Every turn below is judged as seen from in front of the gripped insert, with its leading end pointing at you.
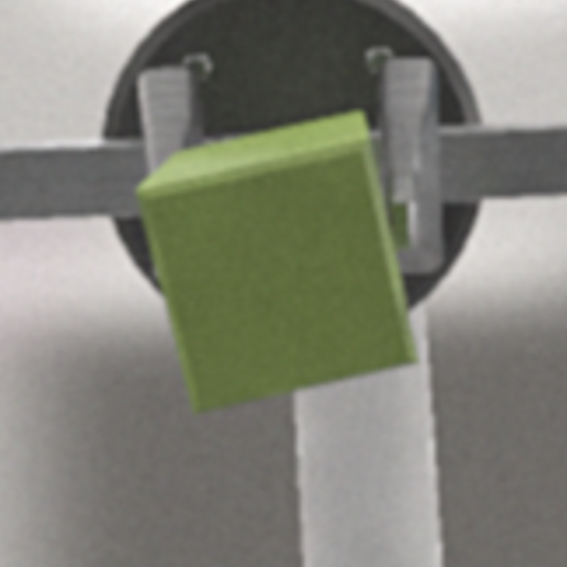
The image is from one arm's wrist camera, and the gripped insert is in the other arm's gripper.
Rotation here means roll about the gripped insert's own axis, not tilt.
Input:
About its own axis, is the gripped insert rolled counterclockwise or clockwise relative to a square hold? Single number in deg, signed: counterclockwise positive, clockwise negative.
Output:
10.2

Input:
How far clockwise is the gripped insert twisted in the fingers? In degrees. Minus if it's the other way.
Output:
-10.2
